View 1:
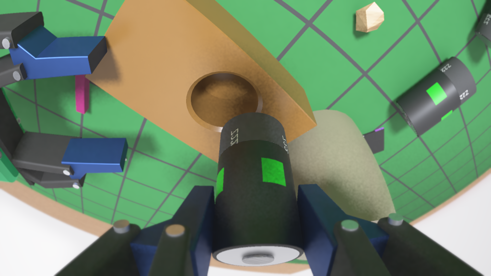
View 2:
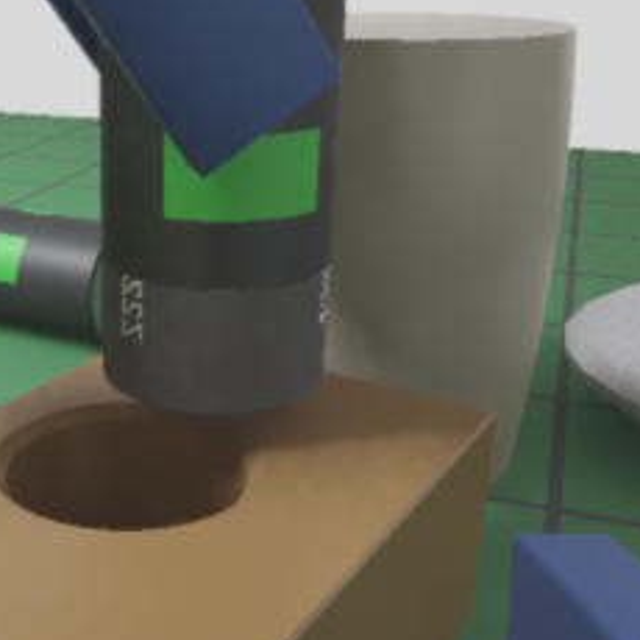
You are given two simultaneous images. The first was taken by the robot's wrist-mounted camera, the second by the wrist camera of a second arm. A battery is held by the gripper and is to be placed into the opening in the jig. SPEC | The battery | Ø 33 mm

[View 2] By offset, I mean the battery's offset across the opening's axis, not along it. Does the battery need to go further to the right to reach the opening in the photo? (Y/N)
N
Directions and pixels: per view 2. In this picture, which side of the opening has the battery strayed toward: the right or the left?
It has strayed toward the right.
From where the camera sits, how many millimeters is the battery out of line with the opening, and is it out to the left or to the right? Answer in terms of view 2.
12.2 mm, to the right
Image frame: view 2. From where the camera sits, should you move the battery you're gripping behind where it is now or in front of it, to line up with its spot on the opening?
In front
